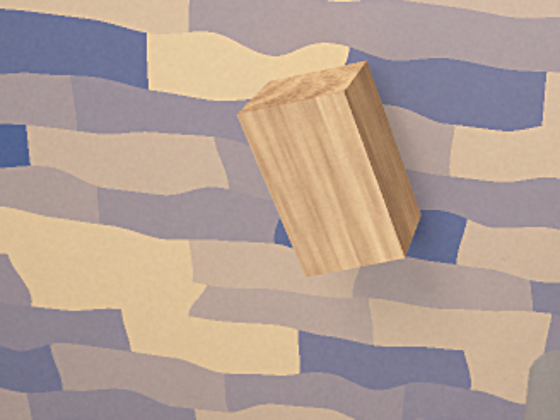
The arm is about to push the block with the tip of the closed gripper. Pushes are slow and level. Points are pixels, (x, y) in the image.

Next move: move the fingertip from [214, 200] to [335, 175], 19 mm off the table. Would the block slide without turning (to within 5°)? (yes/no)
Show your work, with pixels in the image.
In the image, it goes mostly right.
The center of mass is at [336, 168]. Projected to the push's height, it's at [331, 176].
The push's line passes through the center of mass.
Pushing right, through the center of mass, slides it with almost no turn.
Answer: yes
